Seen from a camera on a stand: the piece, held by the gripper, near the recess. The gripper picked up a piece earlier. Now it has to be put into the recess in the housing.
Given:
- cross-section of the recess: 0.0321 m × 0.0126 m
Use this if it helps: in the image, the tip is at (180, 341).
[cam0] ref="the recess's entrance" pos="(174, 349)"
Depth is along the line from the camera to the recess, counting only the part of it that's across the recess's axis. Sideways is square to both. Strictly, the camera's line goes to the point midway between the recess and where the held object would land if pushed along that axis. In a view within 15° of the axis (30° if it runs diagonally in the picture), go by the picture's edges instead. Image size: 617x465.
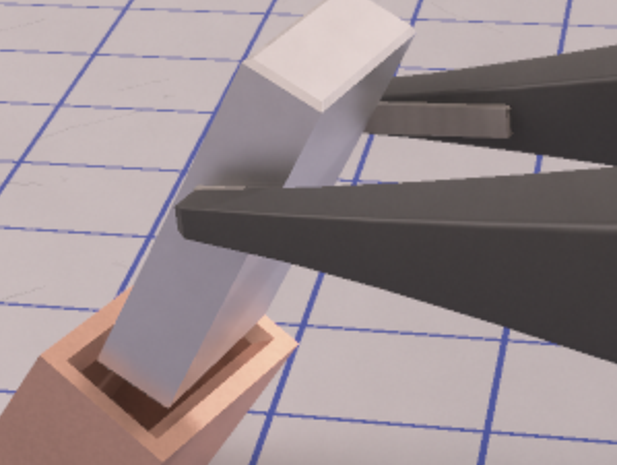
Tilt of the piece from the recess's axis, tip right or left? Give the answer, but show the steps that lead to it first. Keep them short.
Tip at (180, 341)
50 mm back along its center line: (326, 57)
If it were straight, that would be at (362, 83)
The difference has a component of 44.5 px left
At about 7.79 px/mm, that's 44.5 / 7.79 = 5.7 mm
Its back end leans asin(5.7 / 50) = 7° that way, so its tip points right
=> Right
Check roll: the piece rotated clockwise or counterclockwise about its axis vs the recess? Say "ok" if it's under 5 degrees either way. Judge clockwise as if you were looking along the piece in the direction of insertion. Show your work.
Across its tip, its midline runs from (151, 321) to (210, 361)
Matched to the recess, that would run from (152, 321) to (210, 362)
So it's rolled about 2° counterclockwise
=> ok
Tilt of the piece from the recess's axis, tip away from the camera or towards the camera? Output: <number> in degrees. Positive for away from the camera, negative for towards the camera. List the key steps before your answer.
If it were straight, the piece would be seen about 54° from end-on
It's seen about 55° from end-on
Its back end leans 55 - 54 = 1° away from the camera, so its tip points towards the camera
=> -1
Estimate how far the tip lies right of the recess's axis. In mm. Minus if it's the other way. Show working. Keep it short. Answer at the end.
Tip at (180, 341), recess at (174, 349)
Gap along the axis ≈ 1.8 mm
Pushed straight in, it lands at (175, 350)
Its miss has a component of 1.3 px right
Scale that way ≈ 7.04 px/mm
Offset = 1.3 / 7.04 = 0.2 mm
=> 0.2
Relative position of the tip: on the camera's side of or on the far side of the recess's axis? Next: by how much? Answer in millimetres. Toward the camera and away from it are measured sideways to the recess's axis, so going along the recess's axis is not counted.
0.0 mm
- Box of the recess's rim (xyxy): [84, 279, 258, 423]
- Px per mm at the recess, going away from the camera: 4.2
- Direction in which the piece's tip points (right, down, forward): [-0.30, 0.71, 0.64]
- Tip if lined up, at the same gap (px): (180, 340)
